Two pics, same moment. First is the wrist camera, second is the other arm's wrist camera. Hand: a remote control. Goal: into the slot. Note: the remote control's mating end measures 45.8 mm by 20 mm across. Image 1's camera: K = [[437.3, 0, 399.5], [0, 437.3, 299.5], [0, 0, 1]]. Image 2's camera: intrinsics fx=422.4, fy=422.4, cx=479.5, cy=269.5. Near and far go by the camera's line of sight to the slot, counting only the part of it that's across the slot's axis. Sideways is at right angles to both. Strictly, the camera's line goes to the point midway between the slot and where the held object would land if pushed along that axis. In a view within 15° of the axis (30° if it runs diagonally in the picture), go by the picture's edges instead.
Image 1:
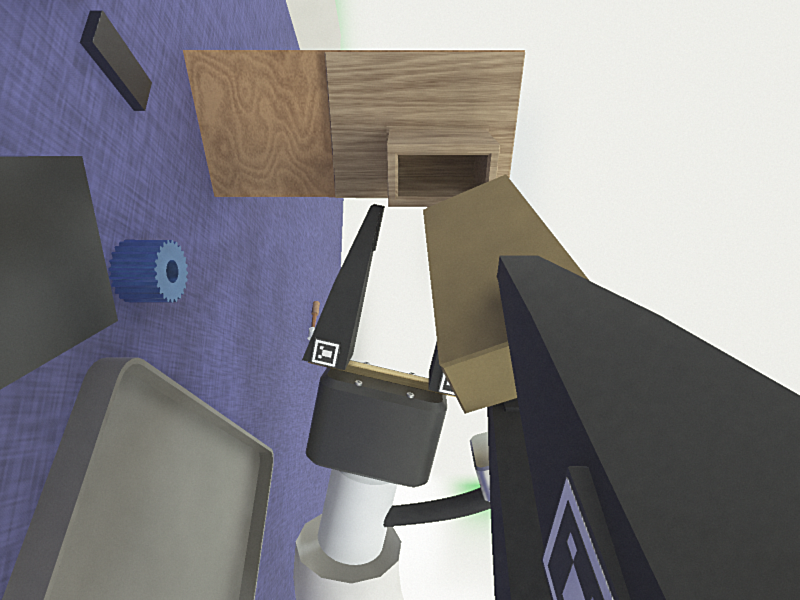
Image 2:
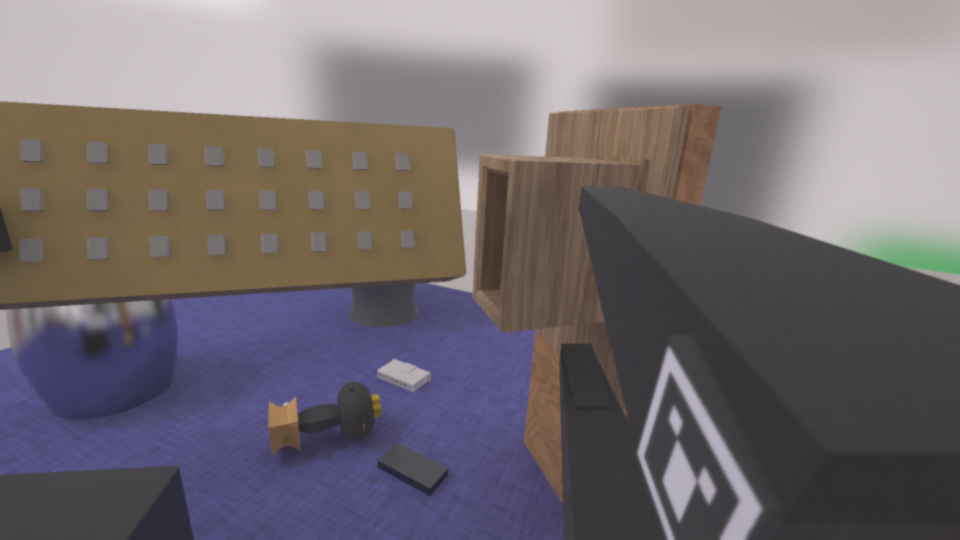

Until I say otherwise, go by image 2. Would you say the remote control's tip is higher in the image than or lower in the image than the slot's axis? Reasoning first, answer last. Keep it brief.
Leading end at [452, 208], slot at [490, 240]
Gap along the axis ≈ 18.3 mm
Pushed straight in, it lands at [504, 208]
Its miss has a component of 31.0 px toward the top of the picture
Scale that way ≈ 2.81 px/mm
Offset = 31.0 / 2.81 = 11.0 mm
Final answer: Higher
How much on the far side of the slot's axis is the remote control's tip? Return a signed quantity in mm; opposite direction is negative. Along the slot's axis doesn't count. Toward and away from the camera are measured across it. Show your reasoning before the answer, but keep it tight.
Image 2: leading end at [452, 208], slot at [490, 240]
Image 1: leading end at [469, 208], slot at [442, 177]
Let g be the gap along the axis, d the offset away from image 2's camera, and s the offset downward in image 2
s ≈ -11.0 mm
In image 2 it looks 11.9 mm out along the axis: 0.94 g + 0.35 d + 0.01 s = 11.9
In image 1 it looks 19.9 mm out along the axis: 0.26 g - 0.96 d - 0.1 s = 19.9
Solving: g = 18.2 mm, d = -14.6 mm
Final answer: -14.6
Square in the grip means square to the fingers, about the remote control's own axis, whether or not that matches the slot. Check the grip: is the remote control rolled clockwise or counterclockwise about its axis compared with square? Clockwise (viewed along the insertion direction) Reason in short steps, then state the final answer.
Across its leading end, its midline runs from [447, 143] to [458, 276]
Square in the fingers, that would run from [455, 138] to [450, 273]
So it's rolled about 24° counterclockwise
Final answer: Counterclockwise
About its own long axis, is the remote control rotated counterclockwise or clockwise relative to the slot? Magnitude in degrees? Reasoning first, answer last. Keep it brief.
Across its leading end, its midline runs from [447, 143] to [458, 276]
Matched to the slot, that would run from [455, 138] to [450, 273]
So it's rolled about 24° counterclockwise
Final answer: 24° counterclockwise
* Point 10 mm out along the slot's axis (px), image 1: [443, 182]
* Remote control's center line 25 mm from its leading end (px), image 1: [476, 225]
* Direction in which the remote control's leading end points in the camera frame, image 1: [0.01, -0.50, 0.86]
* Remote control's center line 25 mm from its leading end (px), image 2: [374, 209]
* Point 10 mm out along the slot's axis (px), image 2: [464, 240]
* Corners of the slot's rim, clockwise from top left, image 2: [483, 170], [506, 177], [496, 312], [476, 290]
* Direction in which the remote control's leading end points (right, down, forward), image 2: [0.94, -0.05, 0.33]
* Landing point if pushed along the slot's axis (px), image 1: [465, 198]
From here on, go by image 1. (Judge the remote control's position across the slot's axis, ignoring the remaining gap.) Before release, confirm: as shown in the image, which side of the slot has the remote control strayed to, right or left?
Right
